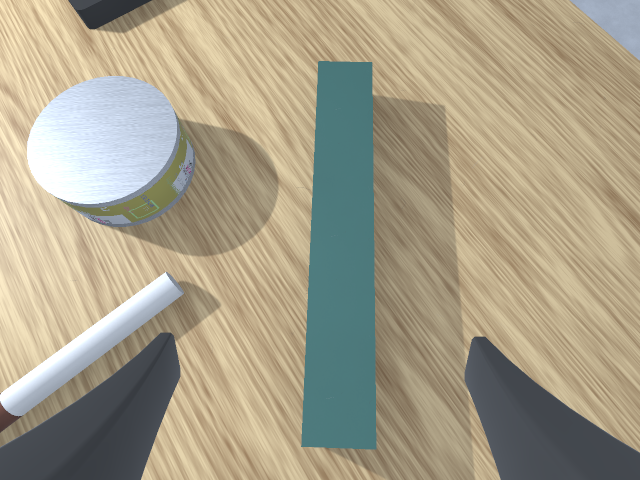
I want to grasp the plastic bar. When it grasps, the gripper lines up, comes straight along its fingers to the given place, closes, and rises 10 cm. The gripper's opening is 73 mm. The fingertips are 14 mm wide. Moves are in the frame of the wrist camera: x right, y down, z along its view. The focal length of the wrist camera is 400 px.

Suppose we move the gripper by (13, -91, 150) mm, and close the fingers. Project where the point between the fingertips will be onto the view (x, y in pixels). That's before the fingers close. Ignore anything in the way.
(342, 140)

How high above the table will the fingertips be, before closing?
15 mm

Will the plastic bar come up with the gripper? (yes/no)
yes
